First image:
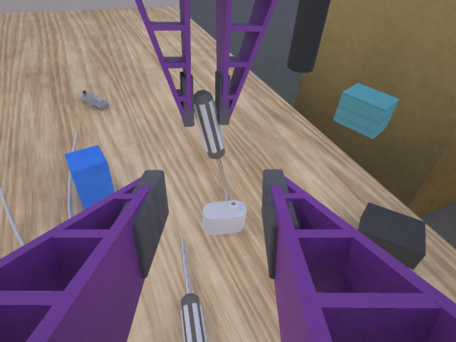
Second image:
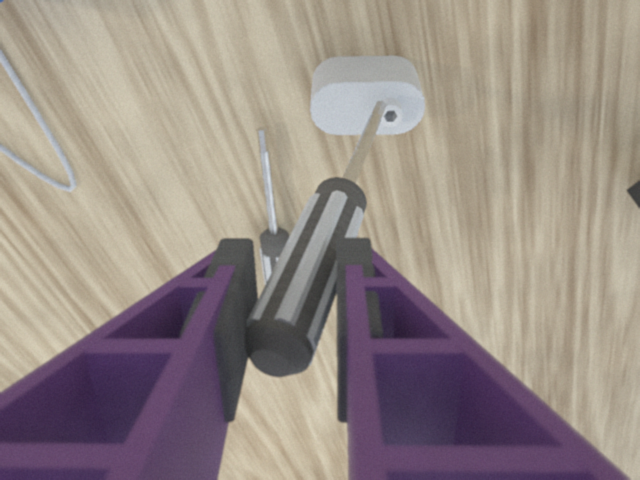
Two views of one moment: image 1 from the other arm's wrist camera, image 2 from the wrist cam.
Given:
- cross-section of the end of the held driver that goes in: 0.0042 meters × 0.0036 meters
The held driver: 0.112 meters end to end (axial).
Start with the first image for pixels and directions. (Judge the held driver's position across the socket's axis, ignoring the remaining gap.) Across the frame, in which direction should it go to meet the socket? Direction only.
right

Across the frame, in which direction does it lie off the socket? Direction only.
left

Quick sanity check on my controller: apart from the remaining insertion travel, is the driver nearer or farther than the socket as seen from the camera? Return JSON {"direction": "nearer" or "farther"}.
{"direction": "farther"}

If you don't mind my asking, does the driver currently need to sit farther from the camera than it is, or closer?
closer

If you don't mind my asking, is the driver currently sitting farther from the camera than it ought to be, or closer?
farther

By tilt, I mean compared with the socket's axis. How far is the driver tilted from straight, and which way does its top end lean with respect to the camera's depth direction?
4.1 degrees, top end toward the camera

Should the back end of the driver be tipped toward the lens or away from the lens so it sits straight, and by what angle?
Away from the lens, 4.1°

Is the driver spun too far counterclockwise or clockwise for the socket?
Counterclockwise

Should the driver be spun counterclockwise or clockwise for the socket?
Clockwise

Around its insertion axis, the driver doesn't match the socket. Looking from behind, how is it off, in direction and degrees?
Counter-clockwise by 9.7°

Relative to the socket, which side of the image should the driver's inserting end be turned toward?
Left
